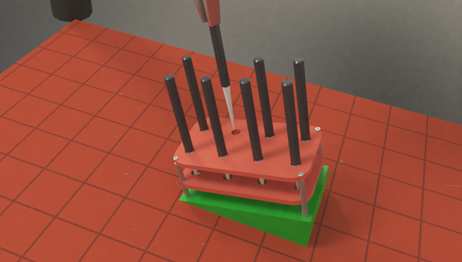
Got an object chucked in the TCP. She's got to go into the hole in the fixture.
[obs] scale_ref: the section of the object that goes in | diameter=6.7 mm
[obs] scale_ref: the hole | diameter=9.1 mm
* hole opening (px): (235, 132)
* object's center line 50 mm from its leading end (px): (225, 83)
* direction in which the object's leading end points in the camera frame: [0.17, 0.80, 0.58]
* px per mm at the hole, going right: 1.1

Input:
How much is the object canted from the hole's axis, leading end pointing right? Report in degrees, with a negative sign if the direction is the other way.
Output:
0

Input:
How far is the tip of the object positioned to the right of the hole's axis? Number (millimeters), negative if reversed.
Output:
-1.0

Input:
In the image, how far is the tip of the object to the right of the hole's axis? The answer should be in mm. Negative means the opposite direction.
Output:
-1.0

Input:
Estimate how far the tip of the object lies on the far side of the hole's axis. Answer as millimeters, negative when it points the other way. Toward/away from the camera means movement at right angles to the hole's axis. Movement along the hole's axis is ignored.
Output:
-0.5
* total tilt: 0°
